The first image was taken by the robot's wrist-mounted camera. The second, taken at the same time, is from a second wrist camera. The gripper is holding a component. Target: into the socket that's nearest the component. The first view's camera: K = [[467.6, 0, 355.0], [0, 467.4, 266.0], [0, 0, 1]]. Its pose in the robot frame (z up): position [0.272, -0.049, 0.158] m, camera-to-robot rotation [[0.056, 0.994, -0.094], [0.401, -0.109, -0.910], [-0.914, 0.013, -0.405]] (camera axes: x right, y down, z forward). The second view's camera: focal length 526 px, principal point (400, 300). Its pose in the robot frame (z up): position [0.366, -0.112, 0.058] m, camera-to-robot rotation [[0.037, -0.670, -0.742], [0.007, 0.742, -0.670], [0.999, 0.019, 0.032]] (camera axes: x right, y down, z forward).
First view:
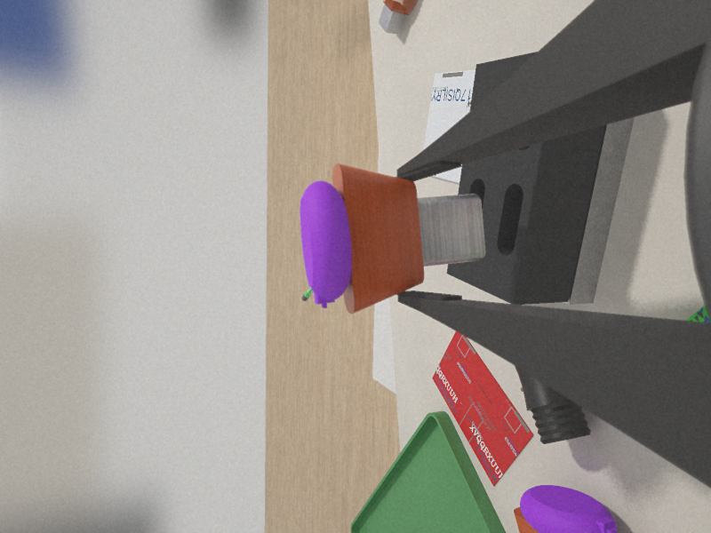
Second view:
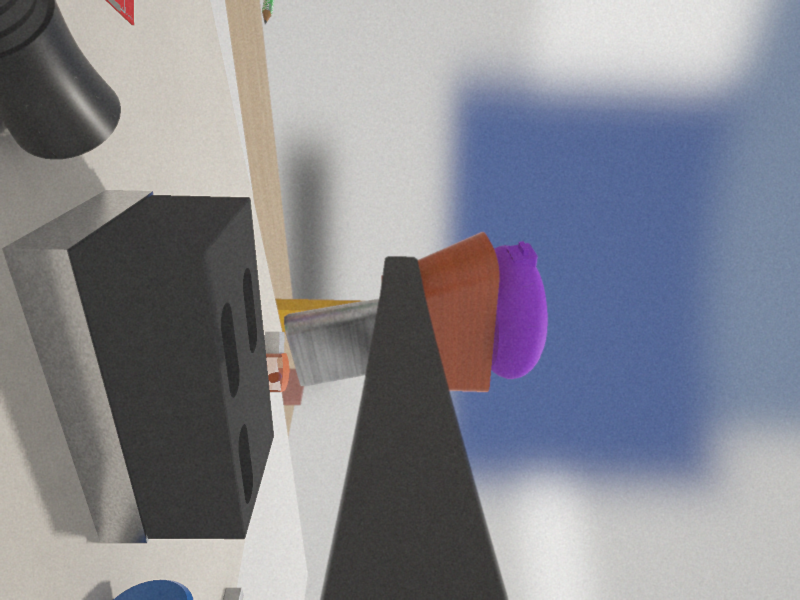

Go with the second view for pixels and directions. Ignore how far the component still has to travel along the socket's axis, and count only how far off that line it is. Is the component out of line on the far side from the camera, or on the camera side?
On the camera side, 5 mm.
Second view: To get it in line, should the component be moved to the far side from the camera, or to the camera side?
To the far side from the camera, 5 mm.
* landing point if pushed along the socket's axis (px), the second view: (225, 351)
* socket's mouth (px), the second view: (230, 351)
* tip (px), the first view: (479, 226)
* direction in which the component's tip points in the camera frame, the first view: [0.97, -0.10, 0.23]
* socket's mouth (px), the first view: (509, 220)
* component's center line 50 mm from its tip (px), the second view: (457, 323)
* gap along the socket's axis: 20 mm
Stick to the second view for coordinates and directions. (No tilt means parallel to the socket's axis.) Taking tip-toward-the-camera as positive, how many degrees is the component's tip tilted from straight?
3 degrees
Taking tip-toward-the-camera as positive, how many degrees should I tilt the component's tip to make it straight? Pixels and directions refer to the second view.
-3 degrees
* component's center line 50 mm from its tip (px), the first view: (363, 237)
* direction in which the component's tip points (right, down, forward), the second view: [-0.98, 0.17, -0.11]
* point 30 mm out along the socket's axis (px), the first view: (453, 218)
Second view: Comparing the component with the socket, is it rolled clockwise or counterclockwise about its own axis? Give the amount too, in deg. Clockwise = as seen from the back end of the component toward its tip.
counterclockwise, 14°
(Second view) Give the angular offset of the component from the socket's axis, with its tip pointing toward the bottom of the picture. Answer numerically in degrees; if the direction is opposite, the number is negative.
11
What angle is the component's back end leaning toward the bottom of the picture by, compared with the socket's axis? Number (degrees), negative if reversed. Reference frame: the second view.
-11
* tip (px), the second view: (293, 352)
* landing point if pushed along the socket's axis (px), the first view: (515, 227)
